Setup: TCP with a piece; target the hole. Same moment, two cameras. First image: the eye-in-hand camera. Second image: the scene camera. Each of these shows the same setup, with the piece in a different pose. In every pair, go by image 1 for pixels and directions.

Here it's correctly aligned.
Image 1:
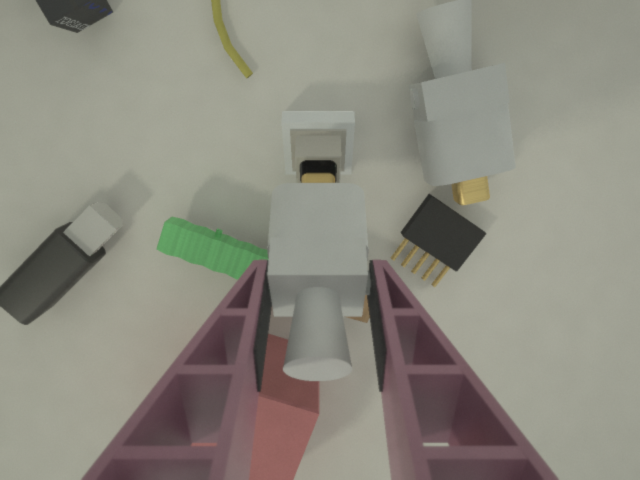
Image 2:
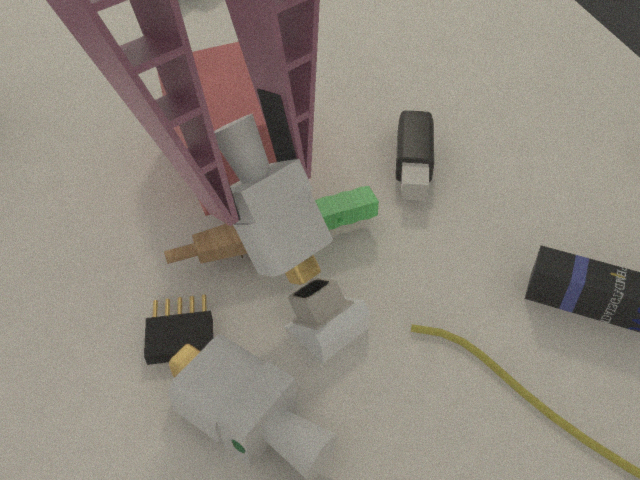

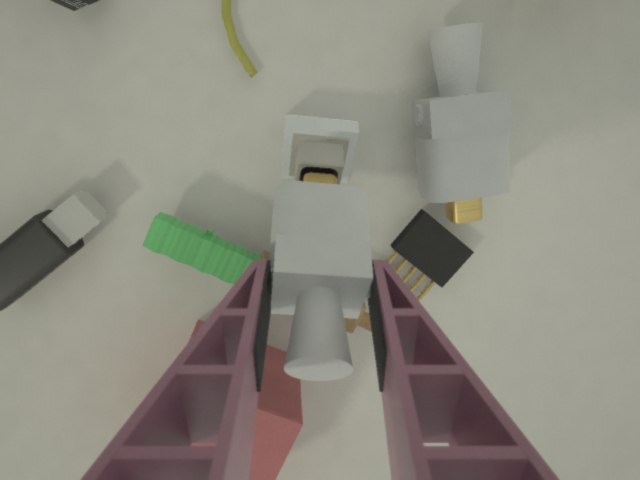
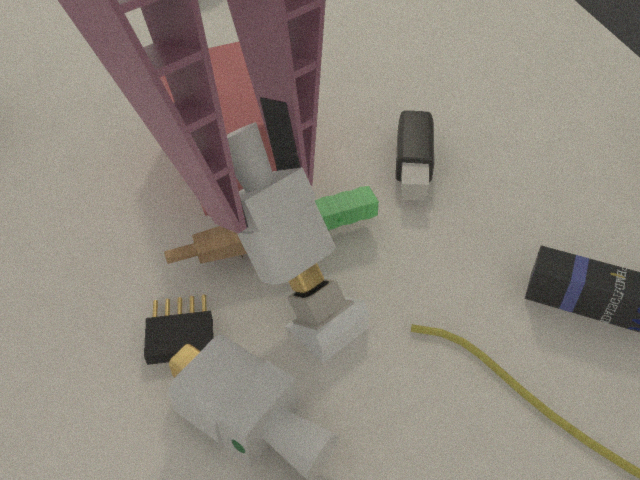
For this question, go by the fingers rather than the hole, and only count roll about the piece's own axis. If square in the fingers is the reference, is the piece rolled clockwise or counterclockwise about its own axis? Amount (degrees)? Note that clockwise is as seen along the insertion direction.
clockwise, 6.8°
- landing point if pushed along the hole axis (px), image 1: x=319, y=180
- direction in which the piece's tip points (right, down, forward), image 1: [0.00, -0.80, 0.61]

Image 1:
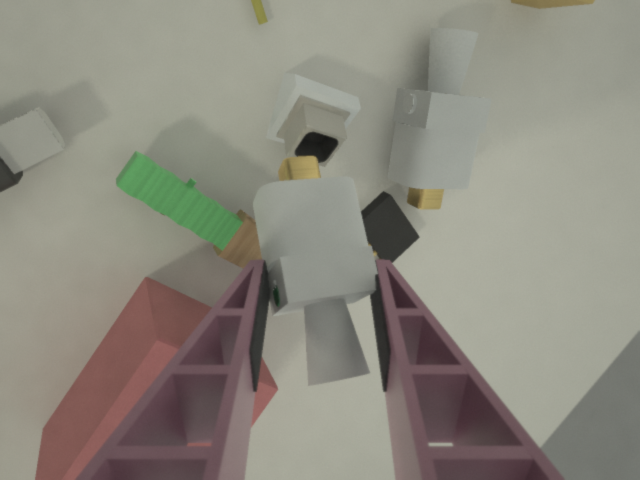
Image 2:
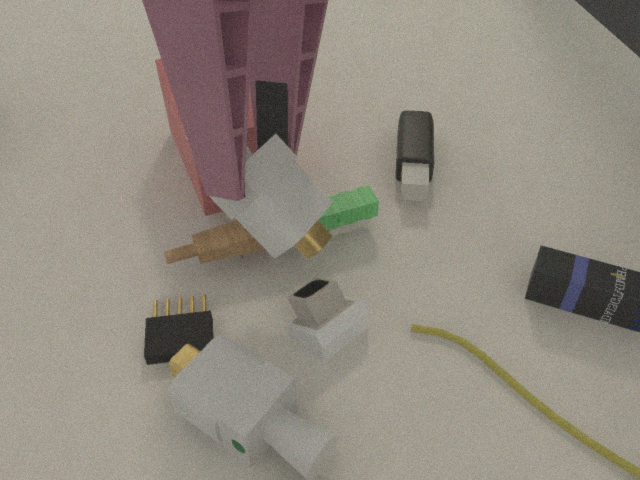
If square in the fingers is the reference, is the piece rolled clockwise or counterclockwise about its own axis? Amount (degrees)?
clockwise, 15.9°
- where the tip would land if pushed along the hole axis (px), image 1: x=293, y=134
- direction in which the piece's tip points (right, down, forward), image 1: [-0.19, -0.95, 0.25]
